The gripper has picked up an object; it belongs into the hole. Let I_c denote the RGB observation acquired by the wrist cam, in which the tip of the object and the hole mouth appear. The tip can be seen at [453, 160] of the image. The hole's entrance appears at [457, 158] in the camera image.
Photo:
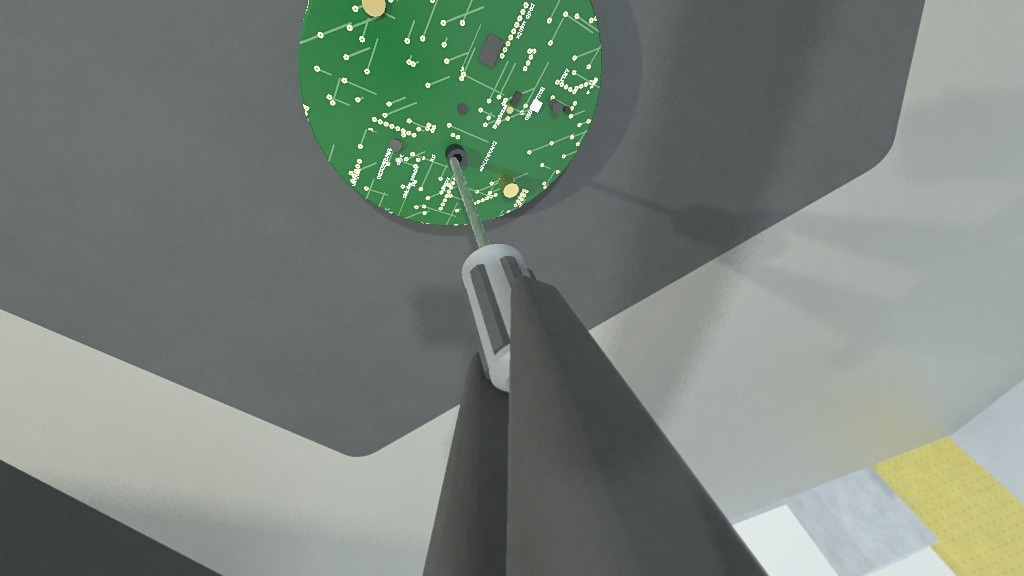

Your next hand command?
Twist the object 3° clockwise, as seen from its rear end. Shift the object 1.8 mm right. Then slide it straight in.
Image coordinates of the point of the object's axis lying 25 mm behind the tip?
[464, 190]
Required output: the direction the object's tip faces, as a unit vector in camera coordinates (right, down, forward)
[-0.26, -0.67, 0.70]
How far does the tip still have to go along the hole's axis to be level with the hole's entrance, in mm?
0.2 mm
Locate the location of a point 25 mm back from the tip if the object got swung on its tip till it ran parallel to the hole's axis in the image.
[466, 189]
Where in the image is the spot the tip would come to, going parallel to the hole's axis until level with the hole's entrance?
[453, 160]
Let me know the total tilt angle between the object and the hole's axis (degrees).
2
